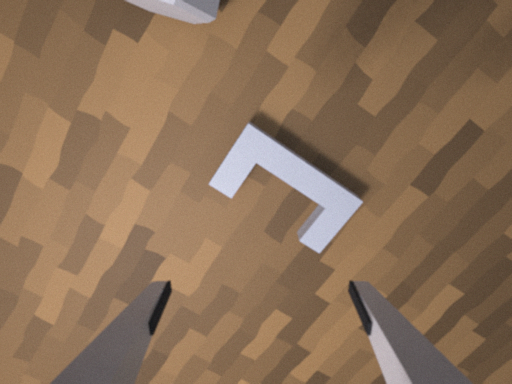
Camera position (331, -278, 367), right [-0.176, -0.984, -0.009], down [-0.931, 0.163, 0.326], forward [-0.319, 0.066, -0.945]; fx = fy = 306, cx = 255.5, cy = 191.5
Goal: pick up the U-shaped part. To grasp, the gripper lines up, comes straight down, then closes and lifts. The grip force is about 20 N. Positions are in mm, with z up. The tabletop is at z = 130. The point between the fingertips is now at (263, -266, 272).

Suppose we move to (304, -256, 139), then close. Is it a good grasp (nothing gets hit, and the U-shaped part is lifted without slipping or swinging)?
No.

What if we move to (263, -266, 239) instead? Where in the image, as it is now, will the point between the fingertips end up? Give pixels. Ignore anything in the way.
(259, 242)

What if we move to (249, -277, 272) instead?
(293, 312)
